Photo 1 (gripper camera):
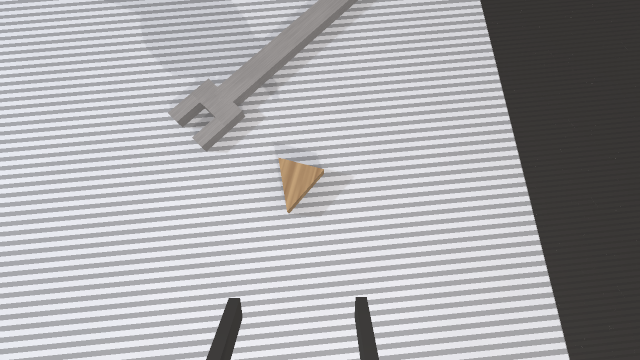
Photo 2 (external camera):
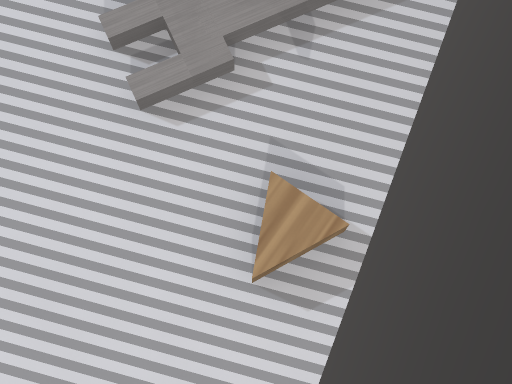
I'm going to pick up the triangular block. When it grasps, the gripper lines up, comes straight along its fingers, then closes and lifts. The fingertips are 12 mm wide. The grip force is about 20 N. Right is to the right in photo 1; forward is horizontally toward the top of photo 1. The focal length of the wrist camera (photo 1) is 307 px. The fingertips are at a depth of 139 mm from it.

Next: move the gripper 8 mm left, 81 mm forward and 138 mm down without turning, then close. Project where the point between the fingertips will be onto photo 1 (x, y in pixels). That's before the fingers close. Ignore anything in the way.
[301, 188]

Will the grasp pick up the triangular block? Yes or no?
Yes

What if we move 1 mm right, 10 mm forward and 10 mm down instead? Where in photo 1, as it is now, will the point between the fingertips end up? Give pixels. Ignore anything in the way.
[302, 280]

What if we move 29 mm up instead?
[292, 319]

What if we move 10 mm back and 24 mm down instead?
[301, 317]

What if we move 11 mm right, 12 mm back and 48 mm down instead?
[321, 313]

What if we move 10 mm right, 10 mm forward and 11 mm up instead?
[321, 285]

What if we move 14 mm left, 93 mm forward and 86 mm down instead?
[290, 160]

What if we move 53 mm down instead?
[304, 290]

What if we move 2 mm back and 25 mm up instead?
[293, 323]
